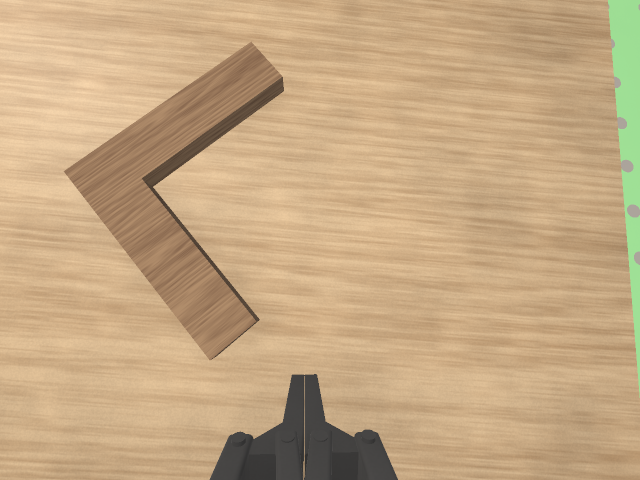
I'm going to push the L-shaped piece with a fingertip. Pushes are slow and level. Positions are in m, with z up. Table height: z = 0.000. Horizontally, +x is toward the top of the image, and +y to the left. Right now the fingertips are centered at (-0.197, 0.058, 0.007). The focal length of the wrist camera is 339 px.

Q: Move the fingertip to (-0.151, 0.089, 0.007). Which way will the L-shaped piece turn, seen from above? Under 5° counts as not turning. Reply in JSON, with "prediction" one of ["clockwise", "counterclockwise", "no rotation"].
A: {"prediction": "no rotation"}
